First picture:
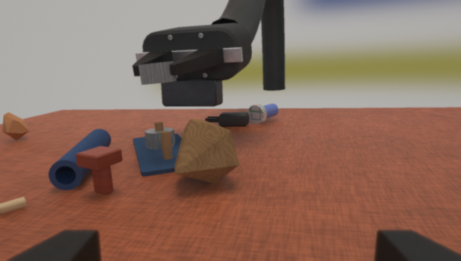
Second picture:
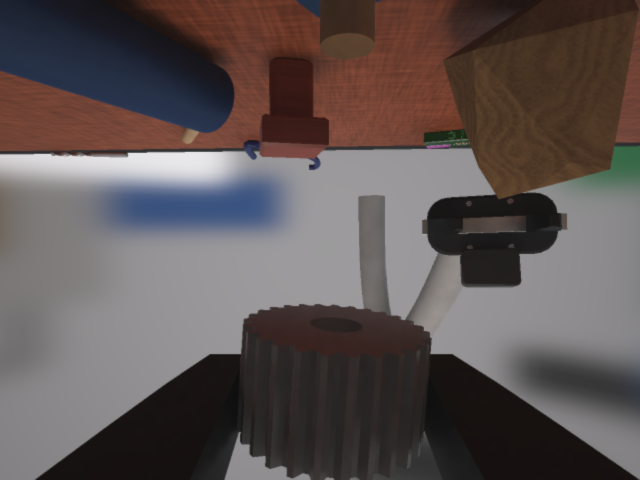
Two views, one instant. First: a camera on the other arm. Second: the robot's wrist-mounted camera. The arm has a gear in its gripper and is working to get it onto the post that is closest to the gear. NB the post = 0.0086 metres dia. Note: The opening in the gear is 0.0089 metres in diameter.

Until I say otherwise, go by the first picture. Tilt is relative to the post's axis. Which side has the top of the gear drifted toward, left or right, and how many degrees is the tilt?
Left, 3°

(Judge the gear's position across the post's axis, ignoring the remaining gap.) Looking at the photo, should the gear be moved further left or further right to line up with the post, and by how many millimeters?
Further right, 2 mm

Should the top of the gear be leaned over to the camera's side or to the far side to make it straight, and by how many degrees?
To the camera's side, 2 degrees.
